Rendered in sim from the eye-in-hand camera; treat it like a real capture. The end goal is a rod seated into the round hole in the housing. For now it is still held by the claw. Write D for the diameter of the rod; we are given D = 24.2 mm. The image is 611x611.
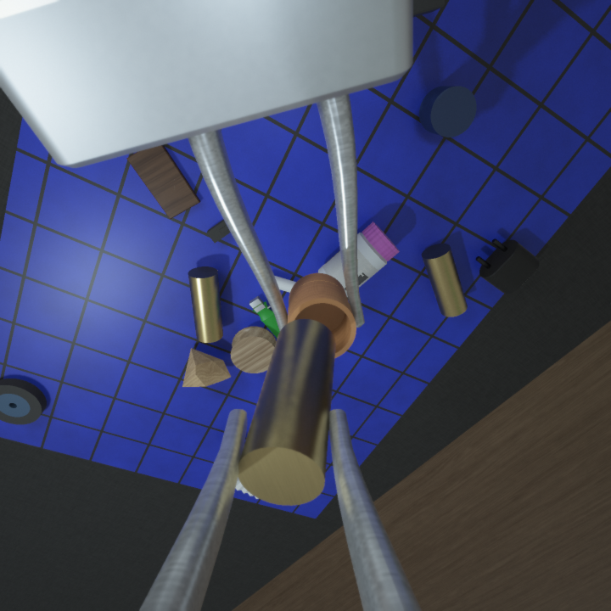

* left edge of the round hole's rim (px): (292, 333)
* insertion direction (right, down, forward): [-0.02, -0.37, 0.93]
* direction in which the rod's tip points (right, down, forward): [0.11, -0.49, 0.86]
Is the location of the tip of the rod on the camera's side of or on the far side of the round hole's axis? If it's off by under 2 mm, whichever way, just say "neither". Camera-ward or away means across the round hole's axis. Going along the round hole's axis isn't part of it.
neither
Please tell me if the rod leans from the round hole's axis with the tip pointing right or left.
right
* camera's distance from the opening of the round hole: 17.5 cm
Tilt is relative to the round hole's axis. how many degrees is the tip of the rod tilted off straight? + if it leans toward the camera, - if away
+8°
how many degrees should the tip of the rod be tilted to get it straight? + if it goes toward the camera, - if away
-8°
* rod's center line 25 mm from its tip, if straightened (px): (308, 376)
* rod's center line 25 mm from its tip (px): (298, 384)
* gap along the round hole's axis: 14 mm
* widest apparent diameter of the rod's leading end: 59 px
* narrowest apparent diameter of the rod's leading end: 48 px
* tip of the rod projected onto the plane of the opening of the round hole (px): (305, 330)
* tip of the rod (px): (306, 343)
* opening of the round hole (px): (321, 330)
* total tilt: 11°
